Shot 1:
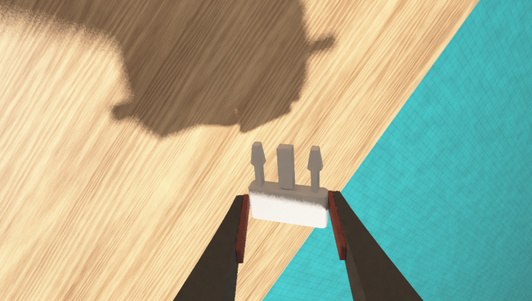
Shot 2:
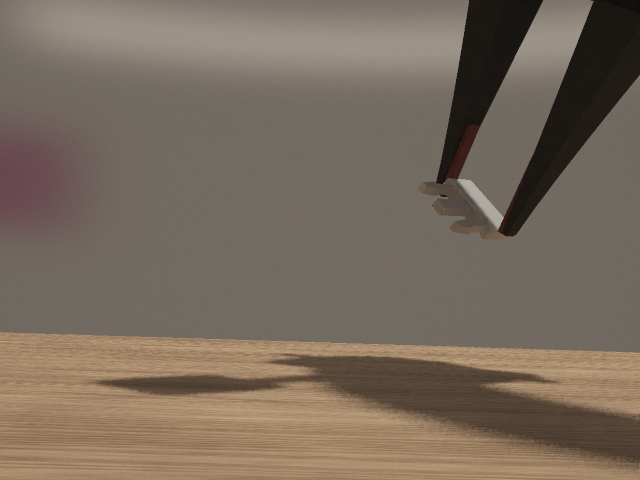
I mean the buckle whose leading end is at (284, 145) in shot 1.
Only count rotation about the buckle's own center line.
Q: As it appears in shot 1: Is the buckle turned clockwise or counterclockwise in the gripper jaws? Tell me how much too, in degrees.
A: Clockwise, 16.6 degrees
